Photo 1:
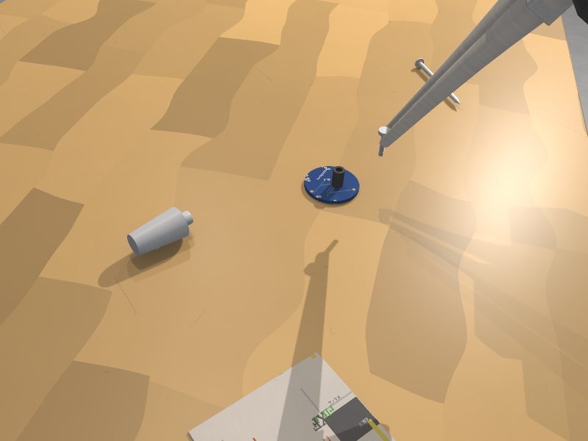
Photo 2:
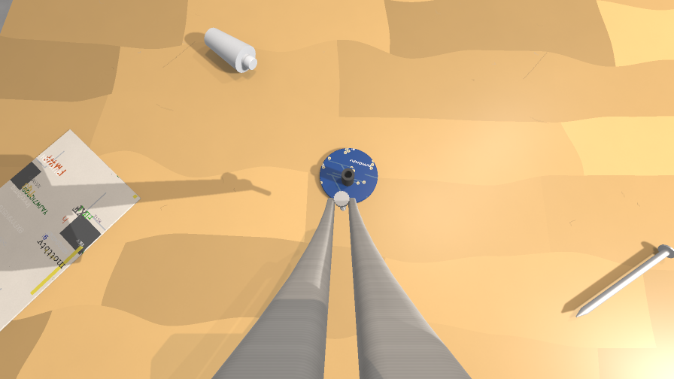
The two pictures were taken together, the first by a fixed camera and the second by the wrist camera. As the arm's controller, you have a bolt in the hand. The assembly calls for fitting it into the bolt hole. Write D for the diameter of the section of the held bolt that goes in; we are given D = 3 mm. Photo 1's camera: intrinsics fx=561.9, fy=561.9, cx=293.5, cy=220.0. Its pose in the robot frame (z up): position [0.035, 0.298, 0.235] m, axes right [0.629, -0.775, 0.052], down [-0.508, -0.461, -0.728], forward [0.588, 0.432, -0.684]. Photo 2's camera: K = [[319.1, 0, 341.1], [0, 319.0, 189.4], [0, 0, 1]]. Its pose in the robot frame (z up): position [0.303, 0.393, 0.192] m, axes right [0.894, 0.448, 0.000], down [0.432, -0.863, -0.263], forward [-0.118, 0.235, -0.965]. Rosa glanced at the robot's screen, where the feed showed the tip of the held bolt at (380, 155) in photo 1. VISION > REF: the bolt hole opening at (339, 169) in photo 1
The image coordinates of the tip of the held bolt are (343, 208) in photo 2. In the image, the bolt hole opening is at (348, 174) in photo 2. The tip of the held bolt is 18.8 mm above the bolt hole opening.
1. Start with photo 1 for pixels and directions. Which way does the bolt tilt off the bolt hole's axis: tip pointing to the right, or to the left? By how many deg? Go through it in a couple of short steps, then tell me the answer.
Tip at (380, 155)
10 mm back along its center line: (382, 141)
If it were straight, that would be at (383, 141)
The difference has a component of 0.5 px to the left
At about 1.7 px/mm, that's 0.5 / 1.7 = 0.3 mm
Its top leans asin(0.3 / 10) = 2° that way, so its tip points to the right
=> right, 2°
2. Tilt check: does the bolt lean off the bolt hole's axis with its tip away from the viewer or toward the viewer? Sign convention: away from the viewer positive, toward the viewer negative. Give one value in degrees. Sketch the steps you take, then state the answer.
If it were straight, the bolt would be seen about 55° from end-on
It's seen about 52° from end-on
Its top leans 55 - 52 = 3° toward the viewer, so its tip points away from the viewer
=> 3
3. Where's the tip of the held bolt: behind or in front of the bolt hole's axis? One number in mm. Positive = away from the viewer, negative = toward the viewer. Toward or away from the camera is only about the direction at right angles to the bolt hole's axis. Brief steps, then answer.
Photo 1: tip at (380, 155), bolt hole at (339, 169)
Photo 2: tip at (343, 208), bolt hole at (348, 174)
Let g be the gap along the axis, d the offset away from photo 1's camera, and s the offset to the right in photo 1
s ≈ 23.9 mm
In photo 1 it looks 11.9 mm out along the axis: 0.79 g + 0.61 d - 0.03 s = 11.9
In photo 2 it looks -1.4 mm across the axis (right is positive): 0.99 d + 0.1 s = -1.4
Solving: g = 18.9 mm, d = -3.8 mm
=> -3.8
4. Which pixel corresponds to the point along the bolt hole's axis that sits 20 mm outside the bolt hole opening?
(342, 143)
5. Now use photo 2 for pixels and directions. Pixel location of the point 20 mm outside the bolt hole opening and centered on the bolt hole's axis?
(348, 162)
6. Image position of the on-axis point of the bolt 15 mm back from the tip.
(341, 200)
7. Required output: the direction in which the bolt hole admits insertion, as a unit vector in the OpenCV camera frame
[0.00, 0.26, 0.96]
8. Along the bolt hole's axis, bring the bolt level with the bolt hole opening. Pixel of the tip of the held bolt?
(342, 215)
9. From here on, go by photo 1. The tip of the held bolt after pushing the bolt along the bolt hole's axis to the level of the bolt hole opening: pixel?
(376, 179)
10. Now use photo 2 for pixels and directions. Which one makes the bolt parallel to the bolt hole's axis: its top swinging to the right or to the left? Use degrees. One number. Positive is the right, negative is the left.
2
